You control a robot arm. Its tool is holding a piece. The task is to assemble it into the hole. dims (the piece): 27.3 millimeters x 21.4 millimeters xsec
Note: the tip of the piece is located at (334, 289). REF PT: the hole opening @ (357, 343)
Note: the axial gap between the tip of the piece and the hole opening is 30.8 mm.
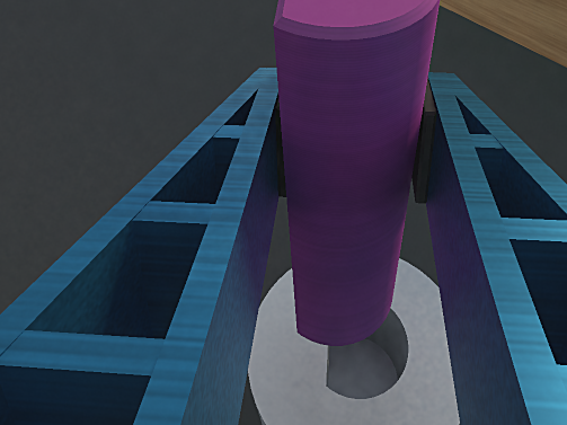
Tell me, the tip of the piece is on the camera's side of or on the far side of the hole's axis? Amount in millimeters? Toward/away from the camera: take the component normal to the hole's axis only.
far side, 0.6 mm
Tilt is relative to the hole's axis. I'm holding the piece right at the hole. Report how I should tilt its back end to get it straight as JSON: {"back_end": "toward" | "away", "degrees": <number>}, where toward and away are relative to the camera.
{"back_end": "toward", "degrees": 4}
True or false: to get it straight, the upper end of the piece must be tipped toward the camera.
True
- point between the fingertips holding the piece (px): (353, 113)
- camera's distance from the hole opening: 17.1 cm
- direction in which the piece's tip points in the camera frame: [0.02, 0.74, 0.67]
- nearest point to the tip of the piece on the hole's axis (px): (361, 294)
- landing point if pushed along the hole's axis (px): (333, 338)
